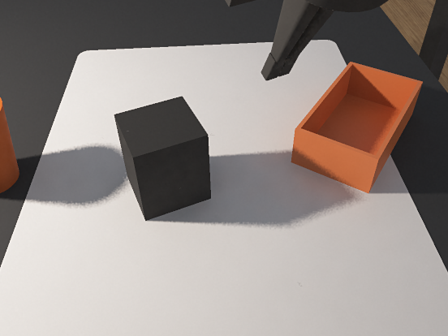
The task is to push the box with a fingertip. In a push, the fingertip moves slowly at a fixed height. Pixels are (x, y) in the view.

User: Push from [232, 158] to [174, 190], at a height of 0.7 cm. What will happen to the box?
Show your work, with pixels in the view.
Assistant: In the view, it goes mostly left.
The center of mass is at [164, 157]. Projected to the push's height, it's at [167, 182].
The push's line passes below the center of mass.
Pushing left, below the center of mass, turns it clockwise.
Answer: It slides, and turns clockwise by about 30° (seen from above).
